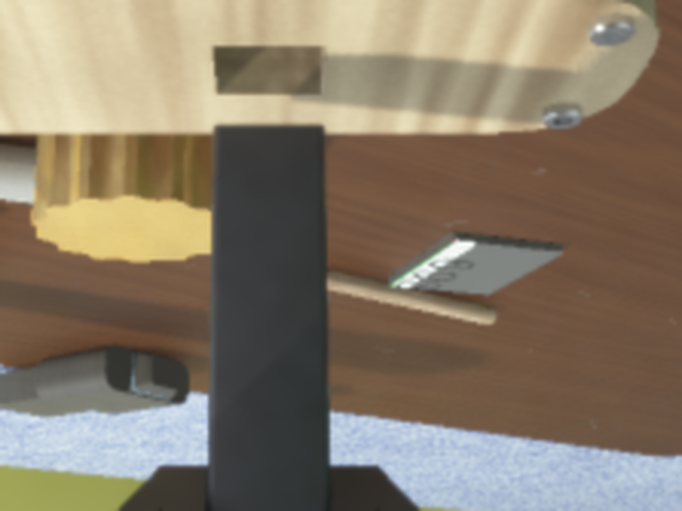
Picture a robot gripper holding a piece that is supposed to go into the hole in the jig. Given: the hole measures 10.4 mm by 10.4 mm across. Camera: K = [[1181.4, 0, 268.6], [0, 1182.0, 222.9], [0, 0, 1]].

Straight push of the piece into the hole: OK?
Yes. It's lined up and straight, so guide it straight in.
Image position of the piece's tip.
(269, 146)
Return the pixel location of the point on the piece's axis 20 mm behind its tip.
(269, 358)
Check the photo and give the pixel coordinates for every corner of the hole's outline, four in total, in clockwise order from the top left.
(211, 45), (326, 45), (321, 95), (216, 95)
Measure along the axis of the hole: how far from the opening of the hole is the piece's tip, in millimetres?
8 mm
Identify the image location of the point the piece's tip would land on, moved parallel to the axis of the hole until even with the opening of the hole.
(269, 71)
